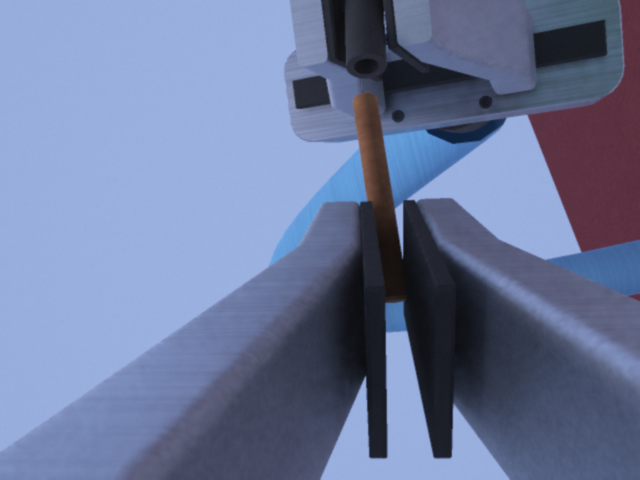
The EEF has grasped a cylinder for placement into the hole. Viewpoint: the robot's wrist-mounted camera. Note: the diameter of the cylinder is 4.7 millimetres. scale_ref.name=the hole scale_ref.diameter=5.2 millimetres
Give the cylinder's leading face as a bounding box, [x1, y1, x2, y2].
[355, 92, 373, 102]

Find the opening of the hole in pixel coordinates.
x=366, y=66

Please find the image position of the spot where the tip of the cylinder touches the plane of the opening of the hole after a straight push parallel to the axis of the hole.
x=362, y=47

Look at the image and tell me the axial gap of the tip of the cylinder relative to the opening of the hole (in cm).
1.12

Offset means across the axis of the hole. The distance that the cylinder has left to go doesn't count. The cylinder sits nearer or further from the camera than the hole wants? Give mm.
Nearer, 6.2 mm.

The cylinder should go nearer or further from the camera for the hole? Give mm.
Further, 6.2 mm.

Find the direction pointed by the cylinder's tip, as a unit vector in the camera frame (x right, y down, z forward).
[-0.11, -0.96, 0.27]

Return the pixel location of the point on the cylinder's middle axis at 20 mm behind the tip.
x=379, y=196

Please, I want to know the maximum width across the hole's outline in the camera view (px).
25

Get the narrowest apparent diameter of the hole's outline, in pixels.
15

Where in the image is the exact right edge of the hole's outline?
x=379, y=65

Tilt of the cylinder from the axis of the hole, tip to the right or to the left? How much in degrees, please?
5.9° left

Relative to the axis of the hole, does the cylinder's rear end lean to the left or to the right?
Right

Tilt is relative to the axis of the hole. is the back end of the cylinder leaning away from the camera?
yes

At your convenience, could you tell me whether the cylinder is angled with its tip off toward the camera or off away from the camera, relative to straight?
Toward
